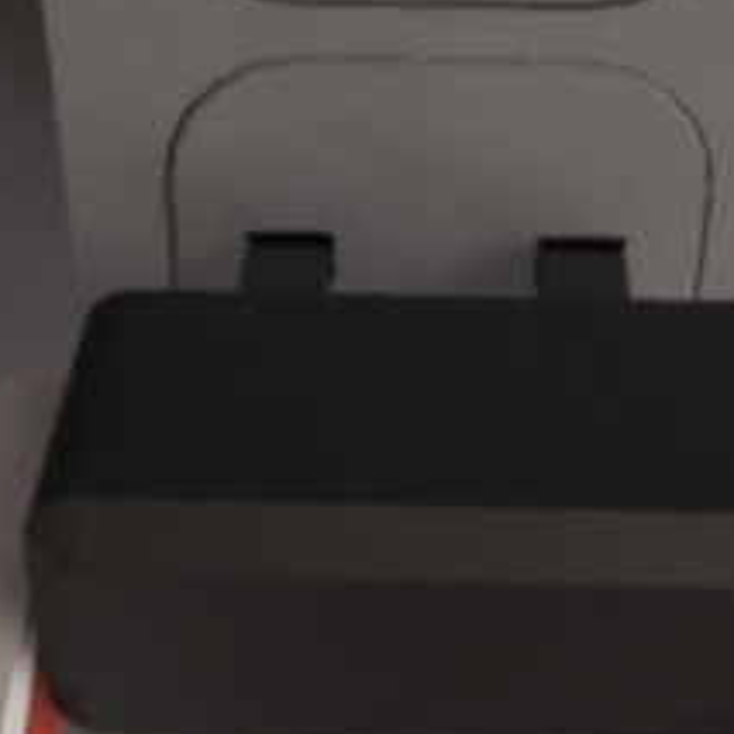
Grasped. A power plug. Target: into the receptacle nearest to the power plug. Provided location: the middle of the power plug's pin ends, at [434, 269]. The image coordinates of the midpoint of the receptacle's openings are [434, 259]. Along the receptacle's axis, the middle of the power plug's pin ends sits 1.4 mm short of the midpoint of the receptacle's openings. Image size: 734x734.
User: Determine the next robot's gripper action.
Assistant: It's lined up and straight, so guide it straight in.
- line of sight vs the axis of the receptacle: 31 deg
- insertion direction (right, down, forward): [0.04, -0.65, 0.76]
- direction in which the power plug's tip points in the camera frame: [0.04, -0.65, 0.76]
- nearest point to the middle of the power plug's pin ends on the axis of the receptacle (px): [434, 269]
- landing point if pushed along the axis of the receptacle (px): [434, 259]
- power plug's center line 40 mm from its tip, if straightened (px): [425, 628]
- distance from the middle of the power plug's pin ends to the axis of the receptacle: 0 mm
